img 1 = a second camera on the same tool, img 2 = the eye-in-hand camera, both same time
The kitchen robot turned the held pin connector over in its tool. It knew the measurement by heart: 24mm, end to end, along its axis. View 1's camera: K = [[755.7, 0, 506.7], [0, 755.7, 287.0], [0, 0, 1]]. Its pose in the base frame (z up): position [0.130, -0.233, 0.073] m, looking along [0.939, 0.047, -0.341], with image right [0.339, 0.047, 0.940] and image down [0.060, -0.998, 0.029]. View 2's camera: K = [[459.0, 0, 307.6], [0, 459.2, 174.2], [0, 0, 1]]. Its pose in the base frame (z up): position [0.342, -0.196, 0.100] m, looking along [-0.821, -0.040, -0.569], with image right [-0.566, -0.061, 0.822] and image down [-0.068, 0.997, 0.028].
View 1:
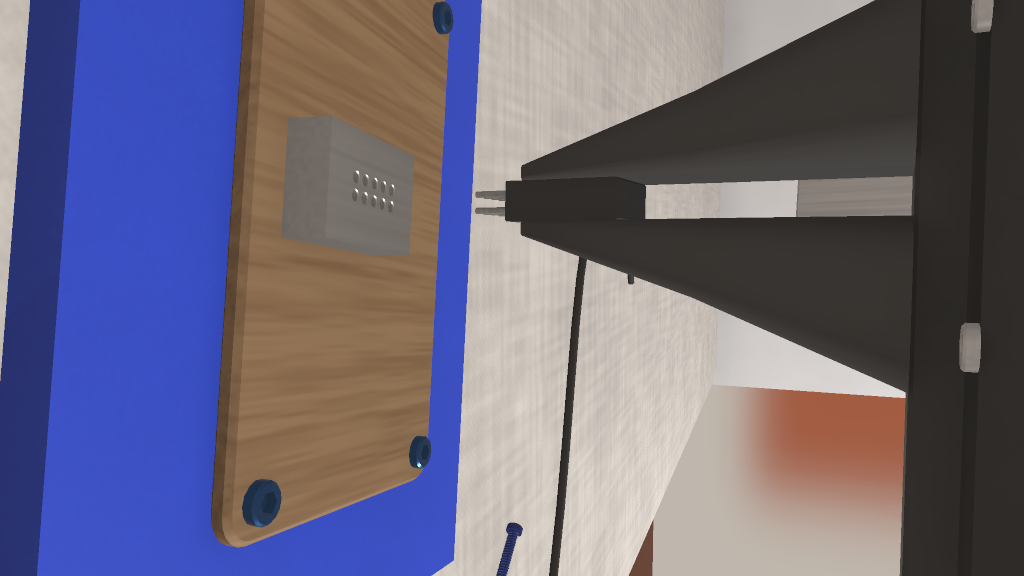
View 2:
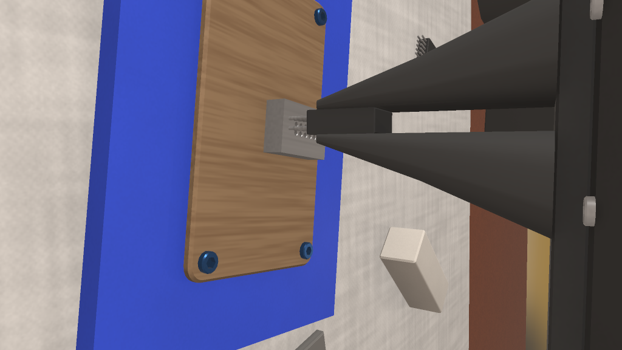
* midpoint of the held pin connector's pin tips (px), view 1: (492, 204)
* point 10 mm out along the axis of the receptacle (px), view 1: (437, 191)
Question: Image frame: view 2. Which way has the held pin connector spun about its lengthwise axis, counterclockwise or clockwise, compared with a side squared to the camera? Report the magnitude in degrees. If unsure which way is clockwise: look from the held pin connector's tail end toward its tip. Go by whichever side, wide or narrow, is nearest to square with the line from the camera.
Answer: 4 degrees clockwise
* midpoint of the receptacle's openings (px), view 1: (374, 192)
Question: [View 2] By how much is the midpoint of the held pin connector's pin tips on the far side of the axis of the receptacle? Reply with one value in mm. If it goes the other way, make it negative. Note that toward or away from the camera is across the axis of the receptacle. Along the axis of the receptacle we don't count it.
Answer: -18.7
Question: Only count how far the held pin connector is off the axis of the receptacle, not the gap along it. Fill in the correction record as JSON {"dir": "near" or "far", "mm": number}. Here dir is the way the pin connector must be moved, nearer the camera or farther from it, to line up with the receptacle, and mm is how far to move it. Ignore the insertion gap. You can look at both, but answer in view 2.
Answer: {"dir": "far", "mm": 18.7}
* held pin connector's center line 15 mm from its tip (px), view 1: (578, 202)
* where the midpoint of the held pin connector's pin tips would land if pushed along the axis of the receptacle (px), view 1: (431, 205)
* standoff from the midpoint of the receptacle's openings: 10.9 mm
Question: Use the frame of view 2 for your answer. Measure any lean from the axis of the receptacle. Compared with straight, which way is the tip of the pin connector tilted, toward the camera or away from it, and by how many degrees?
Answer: Toward the camera, 7°
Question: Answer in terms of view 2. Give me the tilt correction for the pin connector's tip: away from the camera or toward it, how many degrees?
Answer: Away from the camera, 7°
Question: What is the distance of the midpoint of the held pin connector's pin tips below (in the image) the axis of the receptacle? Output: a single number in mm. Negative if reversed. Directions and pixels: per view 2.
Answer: -2.0
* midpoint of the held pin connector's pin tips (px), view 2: (298, 124)
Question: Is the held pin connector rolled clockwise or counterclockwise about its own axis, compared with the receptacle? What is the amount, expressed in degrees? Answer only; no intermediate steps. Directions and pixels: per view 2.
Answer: 6 degrees counterclockwise
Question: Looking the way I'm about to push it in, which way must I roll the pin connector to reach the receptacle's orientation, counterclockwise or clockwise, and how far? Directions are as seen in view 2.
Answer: Clockwise, 6°.
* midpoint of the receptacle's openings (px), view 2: (305, 131)
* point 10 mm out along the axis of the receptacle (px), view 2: (332, 130)
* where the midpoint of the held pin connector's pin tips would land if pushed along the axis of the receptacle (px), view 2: (267, 125)
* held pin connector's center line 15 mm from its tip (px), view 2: (350, 123)
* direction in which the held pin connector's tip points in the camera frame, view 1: [-0.89, -0.03, 0.46]
